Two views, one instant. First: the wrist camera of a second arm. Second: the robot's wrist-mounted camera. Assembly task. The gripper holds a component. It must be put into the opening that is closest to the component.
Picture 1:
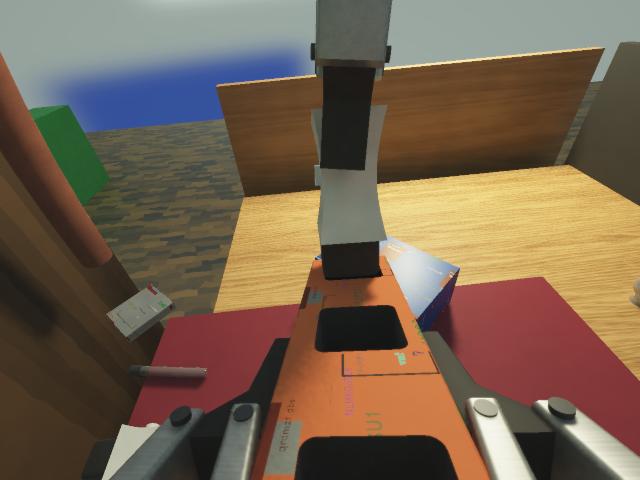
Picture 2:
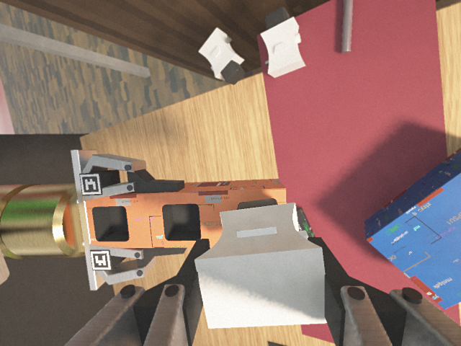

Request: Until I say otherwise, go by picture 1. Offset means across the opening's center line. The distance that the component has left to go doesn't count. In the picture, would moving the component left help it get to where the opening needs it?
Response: No

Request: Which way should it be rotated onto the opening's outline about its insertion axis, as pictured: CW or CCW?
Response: CW

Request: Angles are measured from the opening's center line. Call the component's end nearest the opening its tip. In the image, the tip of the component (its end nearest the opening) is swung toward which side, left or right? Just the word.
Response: left

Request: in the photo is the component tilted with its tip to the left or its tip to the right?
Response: left

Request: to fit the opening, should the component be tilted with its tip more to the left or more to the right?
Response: right

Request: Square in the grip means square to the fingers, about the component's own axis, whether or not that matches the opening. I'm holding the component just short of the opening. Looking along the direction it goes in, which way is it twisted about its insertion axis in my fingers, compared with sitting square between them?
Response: Counterclockwise

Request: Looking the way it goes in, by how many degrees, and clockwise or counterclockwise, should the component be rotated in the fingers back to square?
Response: It should be rotated 6° clockwise back to square.

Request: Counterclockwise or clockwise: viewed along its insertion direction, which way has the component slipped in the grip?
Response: It has slipped counterclockwise in the grip.
